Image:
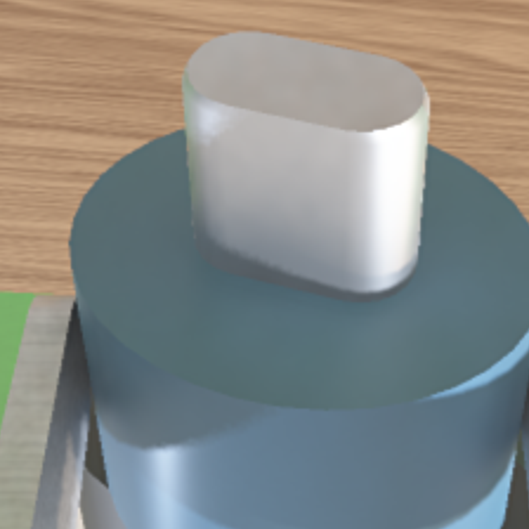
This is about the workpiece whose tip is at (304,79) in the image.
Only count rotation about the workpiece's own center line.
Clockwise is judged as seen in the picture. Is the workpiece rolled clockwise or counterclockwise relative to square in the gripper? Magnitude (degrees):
clockwise, 18°

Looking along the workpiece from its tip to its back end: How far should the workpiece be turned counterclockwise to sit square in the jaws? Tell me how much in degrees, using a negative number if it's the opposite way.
+18

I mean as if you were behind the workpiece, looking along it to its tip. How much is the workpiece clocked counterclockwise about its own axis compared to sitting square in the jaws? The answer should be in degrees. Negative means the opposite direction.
+18
